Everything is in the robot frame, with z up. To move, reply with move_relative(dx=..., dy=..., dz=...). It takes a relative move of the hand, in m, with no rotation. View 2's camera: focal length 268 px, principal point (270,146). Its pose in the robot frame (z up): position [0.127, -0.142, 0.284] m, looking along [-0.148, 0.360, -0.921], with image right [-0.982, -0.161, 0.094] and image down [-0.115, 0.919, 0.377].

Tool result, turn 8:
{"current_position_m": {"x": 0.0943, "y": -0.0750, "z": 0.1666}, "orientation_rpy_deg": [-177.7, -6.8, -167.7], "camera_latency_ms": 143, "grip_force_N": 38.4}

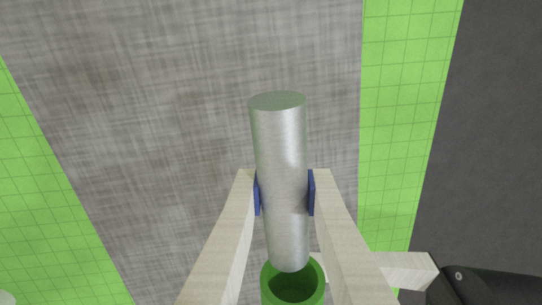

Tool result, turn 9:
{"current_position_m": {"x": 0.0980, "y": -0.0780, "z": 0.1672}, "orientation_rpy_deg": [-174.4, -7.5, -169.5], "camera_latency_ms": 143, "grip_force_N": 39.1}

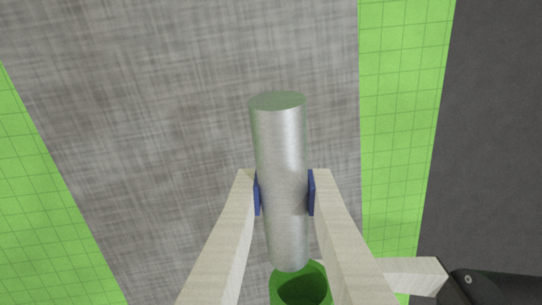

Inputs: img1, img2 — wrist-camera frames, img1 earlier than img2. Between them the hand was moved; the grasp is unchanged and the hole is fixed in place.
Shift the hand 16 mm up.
move_relative(dx=0.0000, dy=0.0000, dz=0.0160)
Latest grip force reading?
39.1 N
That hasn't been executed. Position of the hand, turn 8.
{"x": 0.0943, "y": -0.0750, "z": 0.1666}
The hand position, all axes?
{"x": 0.0980, "y": -0.0780, "z": 0.1672}
